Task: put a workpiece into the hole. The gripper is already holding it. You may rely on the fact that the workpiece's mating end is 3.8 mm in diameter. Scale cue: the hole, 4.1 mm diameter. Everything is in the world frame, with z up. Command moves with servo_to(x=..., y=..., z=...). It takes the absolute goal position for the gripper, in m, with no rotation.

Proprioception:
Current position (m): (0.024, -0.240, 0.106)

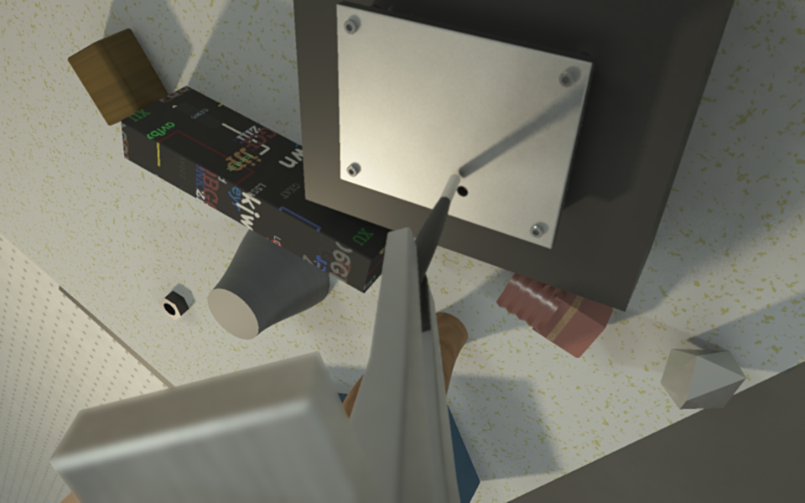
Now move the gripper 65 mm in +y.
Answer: servo_to(x=0.024, y=-0.175, z=0.106)
